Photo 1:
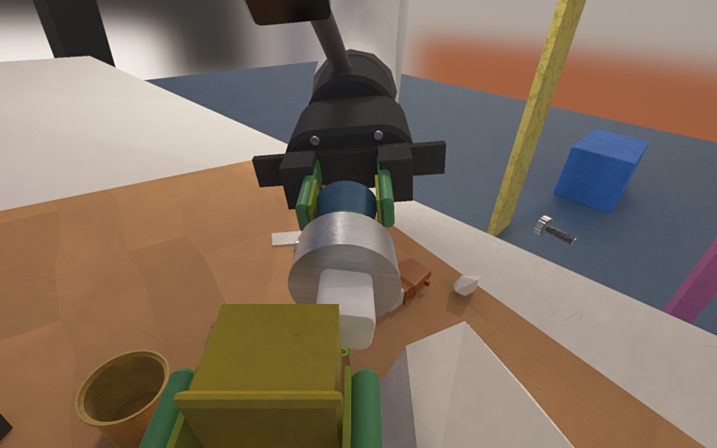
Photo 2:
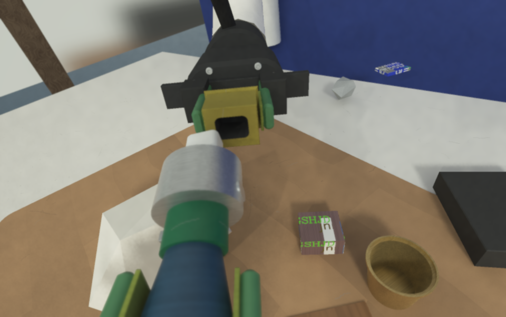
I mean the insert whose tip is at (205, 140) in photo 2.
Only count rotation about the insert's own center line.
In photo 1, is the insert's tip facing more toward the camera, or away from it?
Toward
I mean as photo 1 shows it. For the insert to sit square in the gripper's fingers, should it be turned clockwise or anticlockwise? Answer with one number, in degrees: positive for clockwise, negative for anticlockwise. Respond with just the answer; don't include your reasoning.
-13.5
